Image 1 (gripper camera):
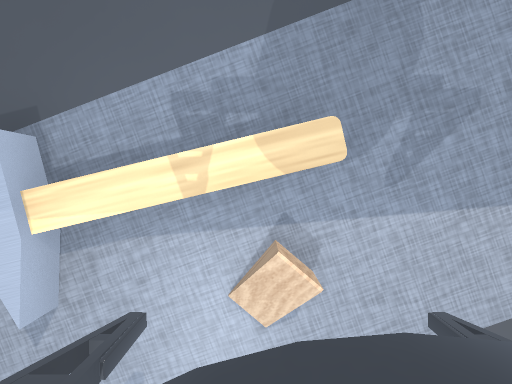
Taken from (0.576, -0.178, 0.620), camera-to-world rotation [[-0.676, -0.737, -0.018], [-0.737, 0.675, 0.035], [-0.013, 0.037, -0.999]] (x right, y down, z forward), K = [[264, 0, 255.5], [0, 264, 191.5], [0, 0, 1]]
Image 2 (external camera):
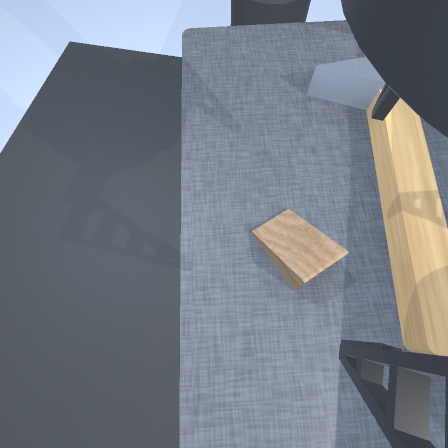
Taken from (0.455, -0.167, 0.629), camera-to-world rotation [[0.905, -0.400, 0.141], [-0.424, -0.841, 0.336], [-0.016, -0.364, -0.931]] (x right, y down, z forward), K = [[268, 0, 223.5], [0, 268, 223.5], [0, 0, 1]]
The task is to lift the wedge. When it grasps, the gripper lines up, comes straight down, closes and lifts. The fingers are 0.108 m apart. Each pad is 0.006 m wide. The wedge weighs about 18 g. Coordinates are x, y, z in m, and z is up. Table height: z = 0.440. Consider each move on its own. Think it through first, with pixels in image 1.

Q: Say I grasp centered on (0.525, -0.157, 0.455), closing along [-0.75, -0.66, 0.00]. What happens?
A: Open fingertips: (204, 254) and (375, 273)
Their height above the table: 0.015 m
Way in: clear.
The fingers overlap it by 0.015 m from their tips.
They meet a corner or a slope.
That's too steep for friction to hold.
Answer: It slips out as the fingers close.

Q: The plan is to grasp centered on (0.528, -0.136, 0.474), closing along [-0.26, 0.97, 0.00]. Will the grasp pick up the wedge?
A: Open fingertips: (210, 374) and (313, 215)
Their height above the table: 0.034 m
Way in: clear.
Between the pads: nothing. They close 0.003 m short of it.
Answer: No.
